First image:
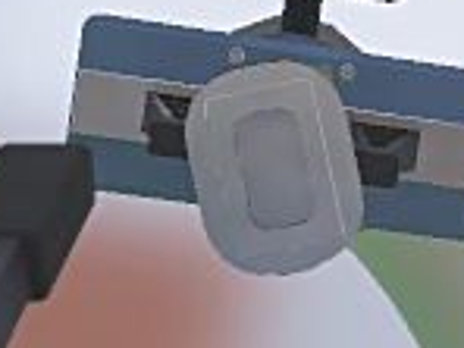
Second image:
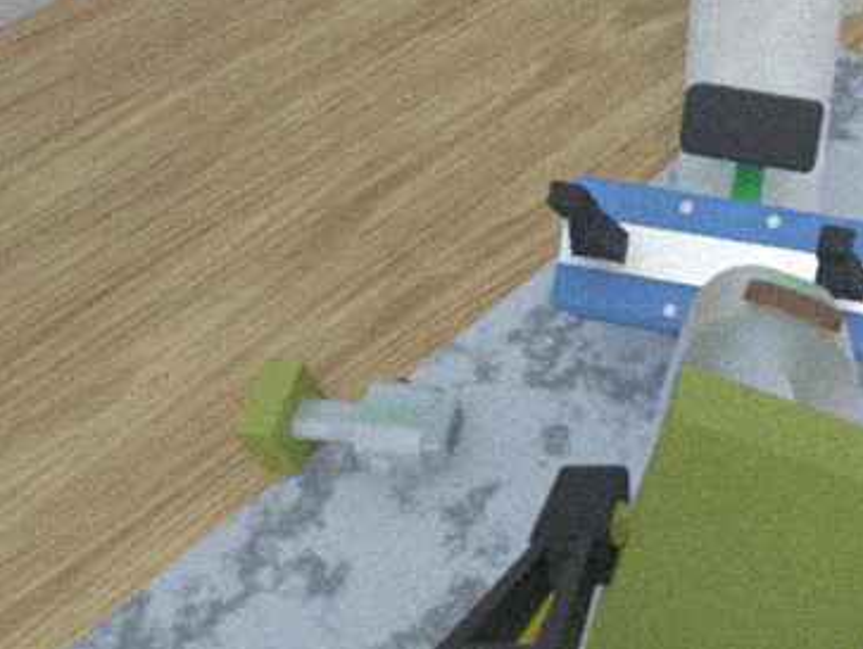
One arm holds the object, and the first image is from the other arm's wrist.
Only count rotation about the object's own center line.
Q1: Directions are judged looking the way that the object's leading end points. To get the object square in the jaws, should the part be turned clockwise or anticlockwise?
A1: anticlockwise
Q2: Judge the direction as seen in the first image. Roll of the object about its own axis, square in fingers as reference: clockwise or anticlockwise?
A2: anticlockwise
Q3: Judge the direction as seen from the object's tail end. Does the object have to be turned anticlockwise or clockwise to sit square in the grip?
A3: anticlockwise
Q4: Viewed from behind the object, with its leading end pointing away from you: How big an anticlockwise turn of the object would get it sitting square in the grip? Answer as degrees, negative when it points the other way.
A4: 20.5
